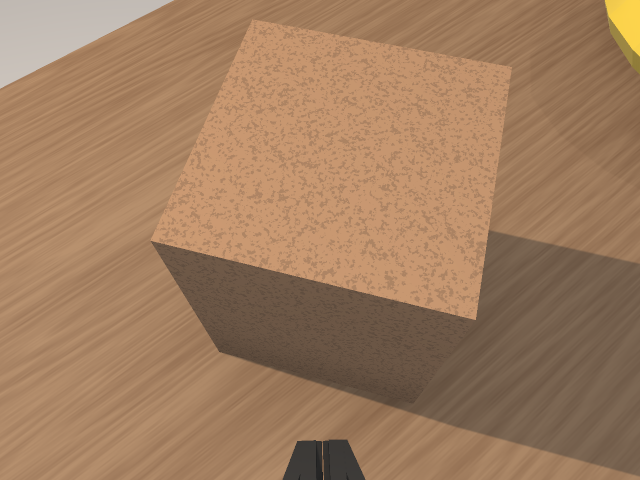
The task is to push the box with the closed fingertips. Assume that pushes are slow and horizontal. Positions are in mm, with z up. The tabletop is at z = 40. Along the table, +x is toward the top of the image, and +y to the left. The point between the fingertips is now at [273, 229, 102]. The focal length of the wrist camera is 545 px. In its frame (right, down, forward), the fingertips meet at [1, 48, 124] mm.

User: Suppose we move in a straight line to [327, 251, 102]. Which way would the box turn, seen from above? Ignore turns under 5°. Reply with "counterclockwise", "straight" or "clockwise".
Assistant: clockwise

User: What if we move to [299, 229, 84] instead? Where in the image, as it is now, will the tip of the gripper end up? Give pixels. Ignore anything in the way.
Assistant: [322, 360]

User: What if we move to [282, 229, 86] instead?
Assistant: [322, 422]

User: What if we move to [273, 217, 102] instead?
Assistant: [374, 451]
